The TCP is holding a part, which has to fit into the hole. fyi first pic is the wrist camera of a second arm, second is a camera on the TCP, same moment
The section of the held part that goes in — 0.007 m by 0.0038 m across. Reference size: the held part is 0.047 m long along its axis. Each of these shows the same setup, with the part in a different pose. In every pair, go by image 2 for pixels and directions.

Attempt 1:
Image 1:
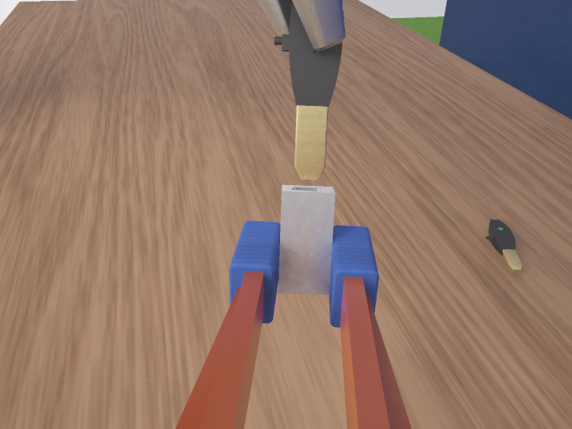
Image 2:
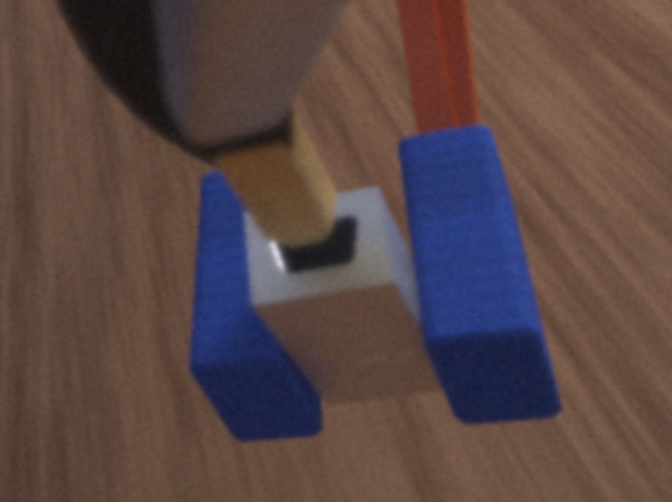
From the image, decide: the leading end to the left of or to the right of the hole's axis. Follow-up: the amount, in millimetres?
left, 0.1 mm

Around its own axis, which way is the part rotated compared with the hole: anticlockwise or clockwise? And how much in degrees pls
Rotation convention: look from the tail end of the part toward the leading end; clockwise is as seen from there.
0 deg

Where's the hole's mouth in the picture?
[315, 244]

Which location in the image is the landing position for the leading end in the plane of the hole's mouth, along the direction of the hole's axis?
[314, 245]

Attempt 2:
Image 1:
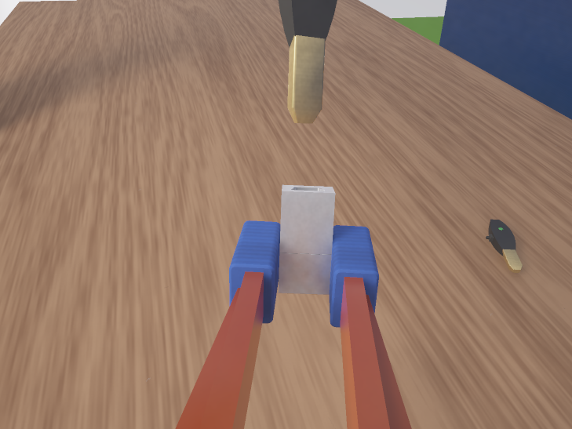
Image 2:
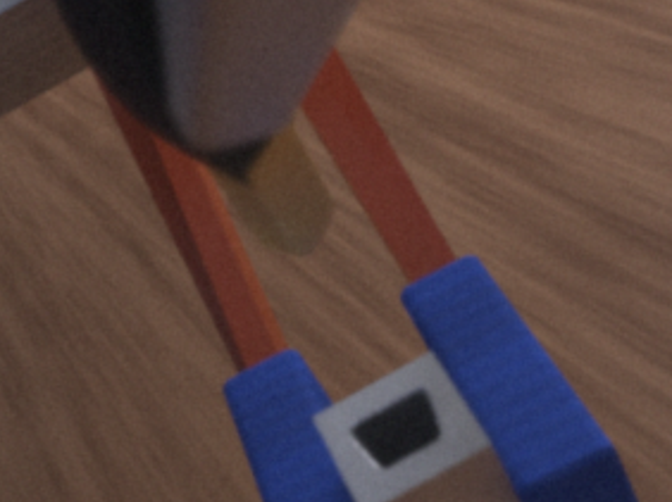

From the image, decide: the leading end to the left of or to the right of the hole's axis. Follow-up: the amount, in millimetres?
left, 1.4 mm

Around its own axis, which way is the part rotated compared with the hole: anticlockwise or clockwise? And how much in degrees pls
anticlockwise, 30 deg

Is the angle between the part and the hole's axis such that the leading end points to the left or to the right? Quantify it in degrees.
0 deg

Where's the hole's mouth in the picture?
[398, 430]

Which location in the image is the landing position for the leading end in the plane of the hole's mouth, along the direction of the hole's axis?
[356, 312]

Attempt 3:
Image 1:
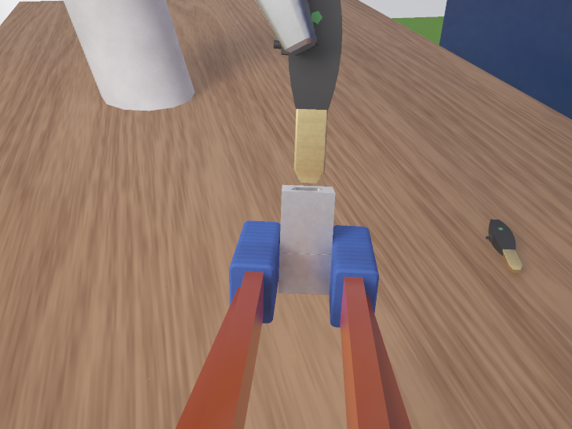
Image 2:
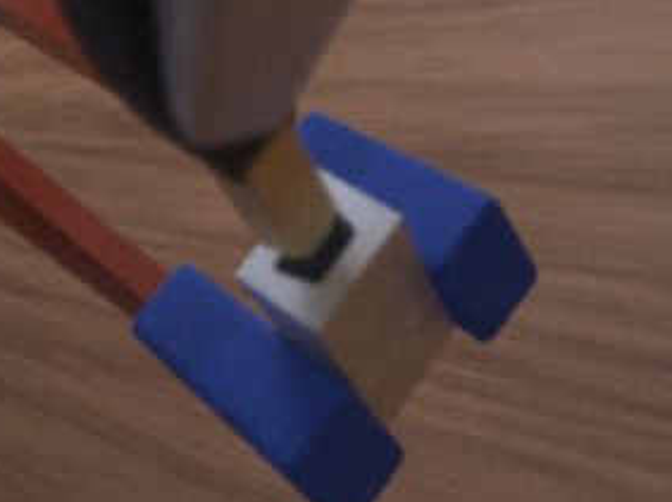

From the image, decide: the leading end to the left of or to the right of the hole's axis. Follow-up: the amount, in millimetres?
left, 0.1 mm

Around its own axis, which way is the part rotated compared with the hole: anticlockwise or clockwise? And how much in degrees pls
0 deg

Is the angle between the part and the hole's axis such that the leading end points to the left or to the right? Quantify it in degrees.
0 deg

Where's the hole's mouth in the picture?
[316, 245]

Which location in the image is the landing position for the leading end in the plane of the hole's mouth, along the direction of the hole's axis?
[316, 246]

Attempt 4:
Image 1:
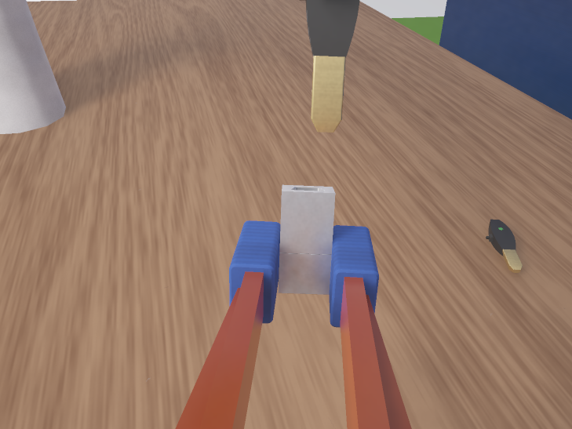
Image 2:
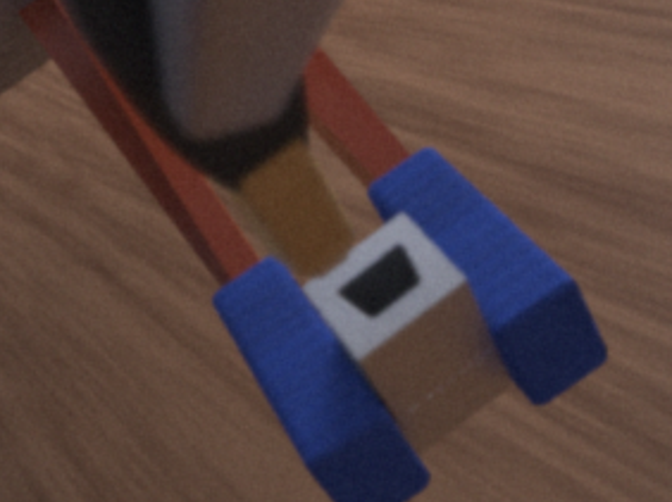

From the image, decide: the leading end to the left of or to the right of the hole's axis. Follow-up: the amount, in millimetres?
left, 3.0 mm

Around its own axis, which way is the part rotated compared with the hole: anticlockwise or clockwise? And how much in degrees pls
0 deg

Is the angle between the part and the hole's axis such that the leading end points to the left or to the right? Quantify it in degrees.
0 deg

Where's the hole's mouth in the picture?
[381, 283]

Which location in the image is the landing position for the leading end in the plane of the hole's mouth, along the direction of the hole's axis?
[368, 327]

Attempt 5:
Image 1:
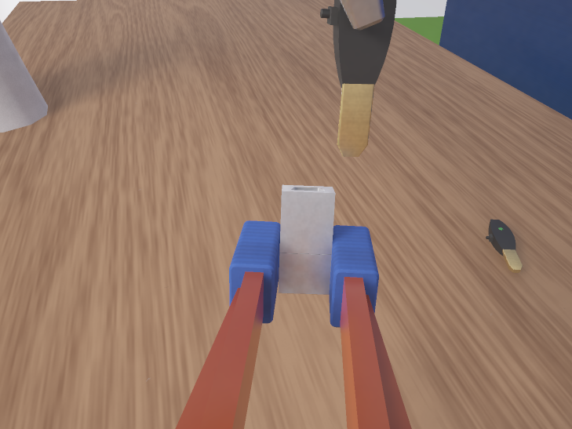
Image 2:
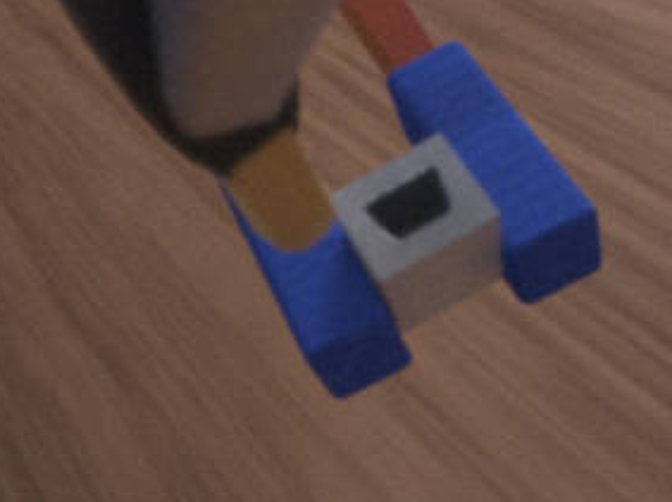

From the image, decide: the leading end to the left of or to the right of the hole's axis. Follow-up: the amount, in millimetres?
left, 9.0 mm

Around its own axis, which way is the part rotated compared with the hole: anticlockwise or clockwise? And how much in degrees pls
anticlockwise, 9 deg

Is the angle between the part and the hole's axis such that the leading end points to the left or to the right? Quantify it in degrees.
right, 3 deg

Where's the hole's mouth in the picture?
[410, 205]

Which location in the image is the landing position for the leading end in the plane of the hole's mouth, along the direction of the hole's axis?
[322, 258]
